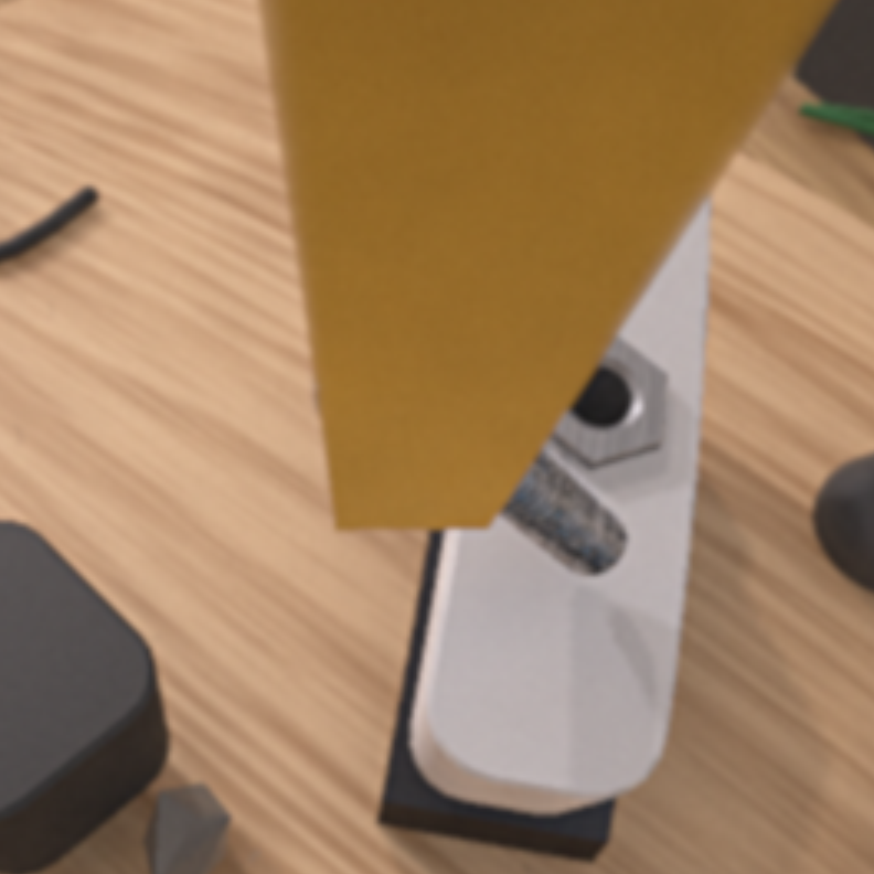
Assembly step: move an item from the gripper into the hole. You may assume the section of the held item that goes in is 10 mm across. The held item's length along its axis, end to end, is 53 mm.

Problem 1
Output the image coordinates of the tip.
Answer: (593, 542)
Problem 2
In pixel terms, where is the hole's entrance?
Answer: (601, 392)
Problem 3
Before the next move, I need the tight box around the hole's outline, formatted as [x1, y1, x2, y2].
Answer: [566, 361, 635, 425]
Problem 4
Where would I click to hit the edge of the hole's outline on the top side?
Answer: (597, 361)
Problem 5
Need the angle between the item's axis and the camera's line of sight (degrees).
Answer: 29°
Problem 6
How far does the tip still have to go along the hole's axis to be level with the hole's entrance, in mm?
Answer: 3.8 mm
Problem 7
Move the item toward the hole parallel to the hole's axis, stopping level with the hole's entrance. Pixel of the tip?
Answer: (587, 550)
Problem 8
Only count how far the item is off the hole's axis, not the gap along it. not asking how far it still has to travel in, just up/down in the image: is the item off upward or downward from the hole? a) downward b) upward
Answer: a
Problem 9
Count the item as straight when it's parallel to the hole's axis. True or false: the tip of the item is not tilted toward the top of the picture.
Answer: True
